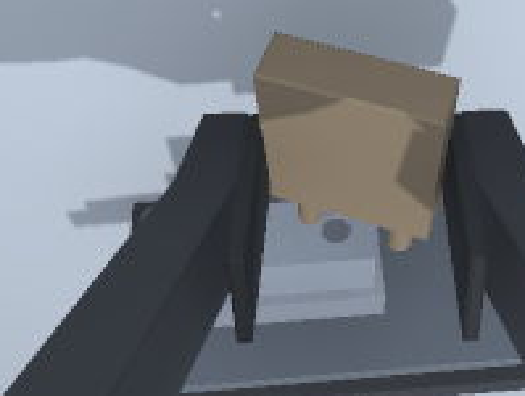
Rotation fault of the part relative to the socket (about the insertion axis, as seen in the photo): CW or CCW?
CW
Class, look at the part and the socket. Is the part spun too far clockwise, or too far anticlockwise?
clockwise
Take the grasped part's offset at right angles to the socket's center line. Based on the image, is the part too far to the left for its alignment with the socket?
No
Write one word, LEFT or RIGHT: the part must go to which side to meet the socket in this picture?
LEFT
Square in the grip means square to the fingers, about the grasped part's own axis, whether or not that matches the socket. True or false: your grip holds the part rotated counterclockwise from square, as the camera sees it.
False
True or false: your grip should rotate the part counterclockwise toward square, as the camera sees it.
True
